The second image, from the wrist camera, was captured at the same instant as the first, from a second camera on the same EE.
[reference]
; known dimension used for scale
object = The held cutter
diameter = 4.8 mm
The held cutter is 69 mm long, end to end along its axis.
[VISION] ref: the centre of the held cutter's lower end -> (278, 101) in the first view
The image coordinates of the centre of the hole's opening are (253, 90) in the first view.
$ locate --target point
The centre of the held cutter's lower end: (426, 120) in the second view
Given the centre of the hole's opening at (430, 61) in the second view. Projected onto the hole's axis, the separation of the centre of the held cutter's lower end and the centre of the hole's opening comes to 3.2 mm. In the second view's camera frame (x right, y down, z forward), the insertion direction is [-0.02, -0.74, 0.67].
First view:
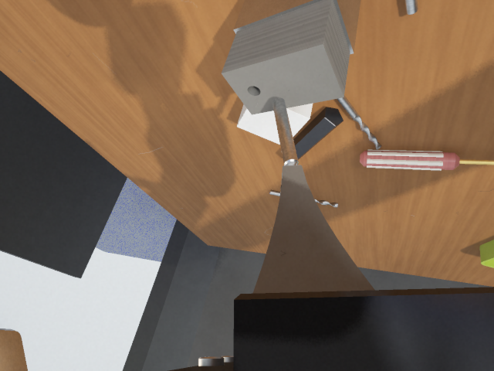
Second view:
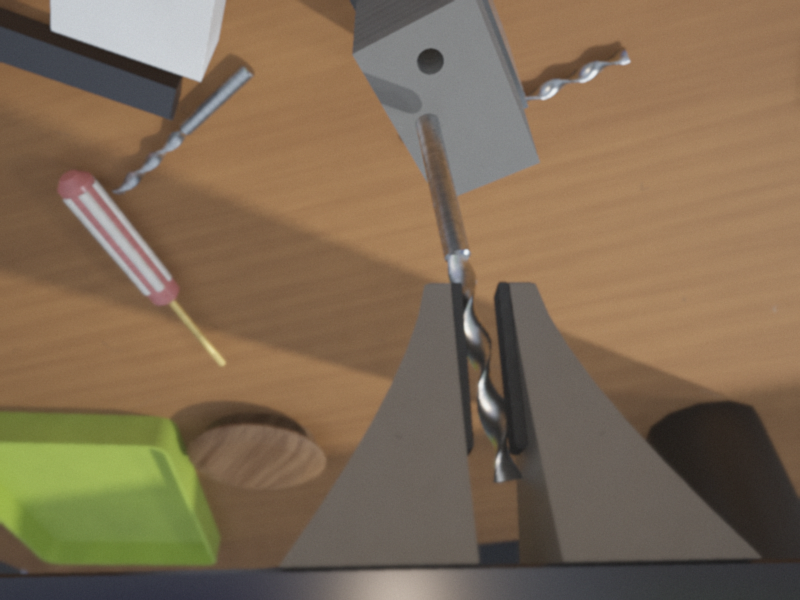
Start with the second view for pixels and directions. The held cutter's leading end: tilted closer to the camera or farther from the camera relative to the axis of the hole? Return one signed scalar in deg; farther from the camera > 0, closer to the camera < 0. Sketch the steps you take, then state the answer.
If it were straight, the held cutter would be seen about 31° from end-on
It's seen about 51° from end-on
Its back end leans 51 - 31 = 20° farther from the camera, so its leading end points closer to the camera
Answer: -20
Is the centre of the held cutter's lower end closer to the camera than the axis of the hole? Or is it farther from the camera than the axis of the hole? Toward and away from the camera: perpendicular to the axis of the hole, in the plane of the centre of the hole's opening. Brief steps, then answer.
The second view: leading end at (426, 120), hole at (430, 61)
The first view: leading end at (278, 101), hole at (253, 90)
Let g be the gap along the axis, d the offset away from the second view's camera, and s the offset to the right in the second view
s ≈ -1.8 mm
In the second view it looks 10.5 mm out along the axis: 0.44 g + 0.9 d + 0.02 s = 10.5
In the first view it looks 1.1 mm out along the axis: 0.75 g - 0.24 d - 0.62 s = 1.1
Solving: g = 3.2 mm, d = 10.1 mm
Answer: Farther
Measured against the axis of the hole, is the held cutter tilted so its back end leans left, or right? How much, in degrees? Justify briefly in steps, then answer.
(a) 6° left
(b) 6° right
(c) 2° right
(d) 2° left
Leading end at (426, 120)
50 mm back along its center line: (481, 361)
If it were straight, that would be at (443, 313)
The difference has a component of 34.3 px right
At about 6.64 px/mm, that's 34.3 / 6.64 = 5.2 mm
Its back end leans asin(5.2 / 50) = 6° that way, so its leading end points left
Answer: b
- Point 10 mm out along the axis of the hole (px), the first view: (247, 110)
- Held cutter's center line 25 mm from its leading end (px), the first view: (288, 151)
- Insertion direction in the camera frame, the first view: [0.23, -0.87, 0.44]
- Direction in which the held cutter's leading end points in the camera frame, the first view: [-0.08, -0.81, 0.58]
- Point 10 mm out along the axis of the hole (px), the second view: (433, 88)
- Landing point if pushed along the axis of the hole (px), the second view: (425, 111)
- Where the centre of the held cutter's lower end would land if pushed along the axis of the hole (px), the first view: (280, 95)
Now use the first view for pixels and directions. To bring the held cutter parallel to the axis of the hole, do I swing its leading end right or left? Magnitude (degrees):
Right, 16°
